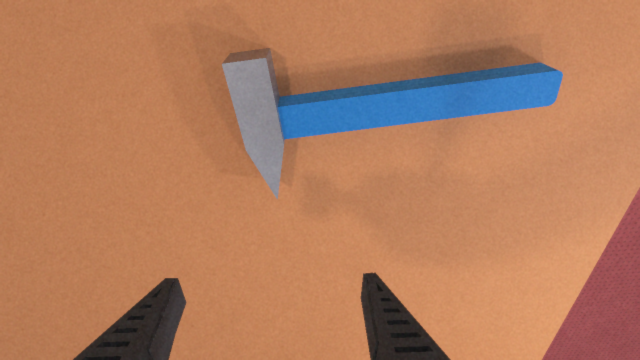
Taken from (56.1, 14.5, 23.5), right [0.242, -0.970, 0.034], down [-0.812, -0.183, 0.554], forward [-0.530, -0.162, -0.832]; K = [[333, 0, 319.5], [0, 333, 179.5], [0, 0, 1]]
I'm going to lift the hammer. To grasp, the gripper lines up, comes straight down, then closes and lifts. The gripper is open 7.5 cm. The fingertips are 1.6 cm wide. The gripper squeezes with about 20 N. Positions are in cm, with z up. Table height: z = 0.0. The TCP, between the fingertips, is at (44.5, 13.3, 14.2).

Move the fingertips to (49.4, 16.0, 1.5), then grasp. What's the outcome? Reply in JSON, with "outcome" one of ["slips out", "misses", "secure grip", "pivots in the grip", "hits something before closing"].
{"outcome": "secure grip"}

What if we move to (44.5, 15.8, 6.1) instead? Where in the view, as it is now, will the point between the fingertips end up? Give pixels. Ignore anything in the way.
(243, 173)

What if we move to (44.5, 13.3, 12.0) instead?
(276, 249)

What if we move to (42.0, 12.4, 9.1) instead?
(289, 246)

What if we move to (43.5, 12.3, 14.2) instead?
(293, 305)

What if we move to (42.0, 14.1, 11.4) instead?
(255, 271)

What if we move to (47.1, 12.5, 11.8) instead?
(306, 208)

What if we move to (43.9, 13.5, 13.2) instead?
(268, 277)
